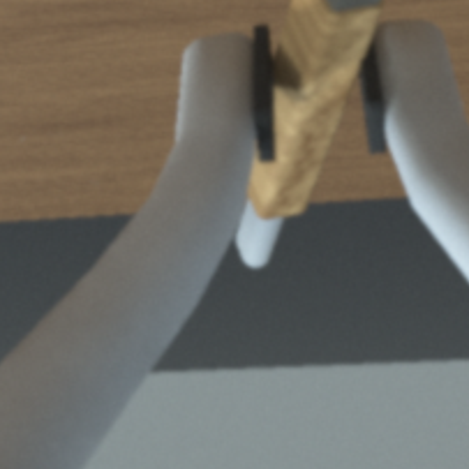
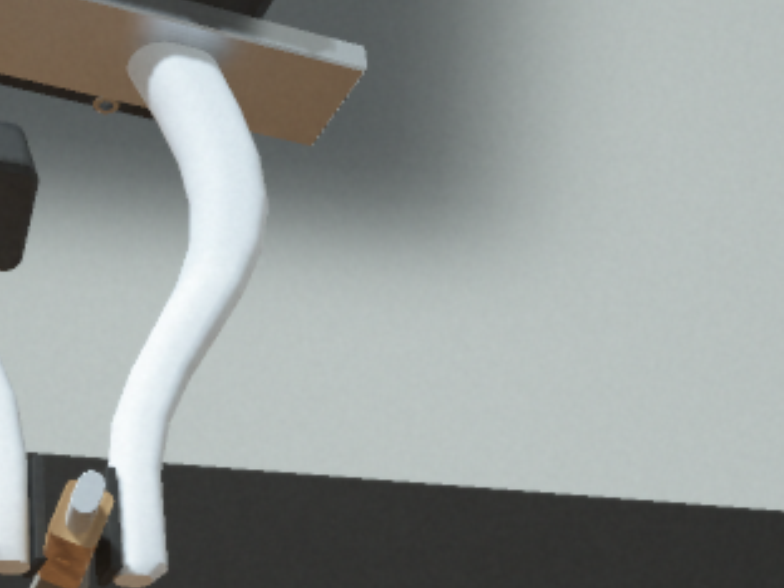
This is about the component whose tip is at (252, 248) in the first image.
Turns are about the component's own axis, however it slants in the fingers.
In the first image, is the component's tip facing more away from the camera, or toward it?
Away
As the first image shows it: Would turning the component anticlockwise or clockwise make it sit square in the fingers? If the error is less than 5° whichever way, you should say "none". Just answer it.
Clockwise
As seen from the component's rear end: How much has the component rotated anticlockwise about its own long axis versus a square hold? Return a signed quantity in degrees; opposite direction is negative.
19.0
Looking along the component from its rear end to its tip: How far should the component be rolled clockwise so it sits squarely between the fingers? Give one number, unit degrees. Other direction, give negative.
19.0
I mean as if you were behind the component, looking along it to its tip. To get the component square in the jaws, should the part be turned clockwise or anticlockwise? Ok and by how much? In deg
Clockwise, 19.0°
